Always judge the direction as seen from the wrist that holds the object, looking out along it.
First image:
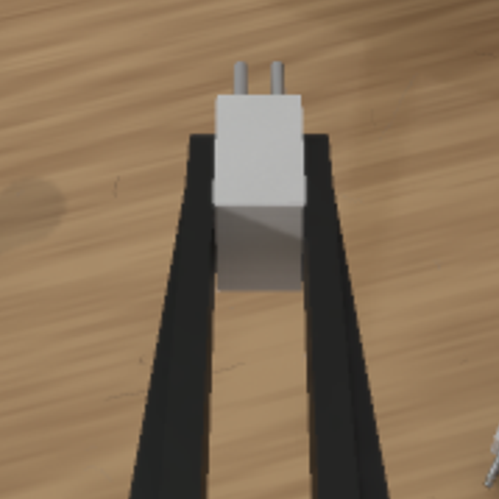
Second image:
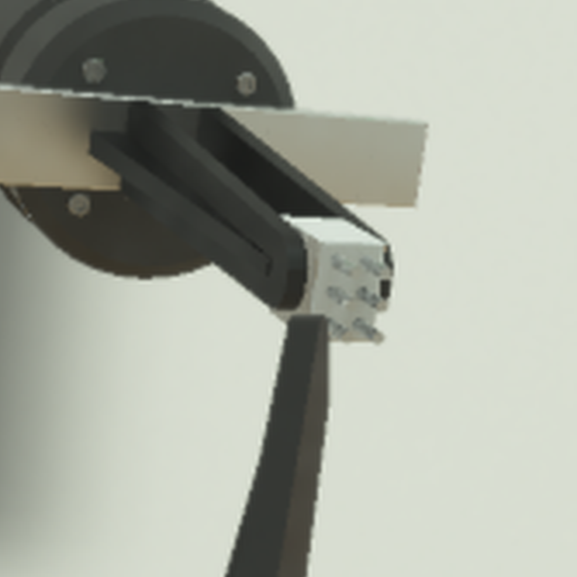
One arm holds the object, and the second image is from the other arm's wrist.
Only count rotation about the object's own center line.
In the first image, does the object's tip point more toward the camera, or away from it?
Away
